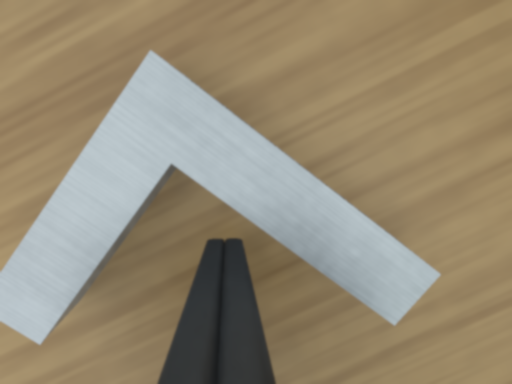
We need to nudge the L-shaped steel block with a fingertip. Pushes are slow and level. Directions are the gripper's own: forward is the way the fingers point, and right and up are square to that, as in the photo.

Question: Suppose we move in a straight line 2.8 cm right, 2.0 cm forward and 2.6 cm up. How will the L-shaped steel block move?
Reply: It slides, and turns counterclockwise by about 20° (seen from above).

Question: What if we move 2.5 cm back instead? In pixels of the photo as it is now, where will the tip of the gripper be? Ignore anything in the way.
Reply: [223, 312]
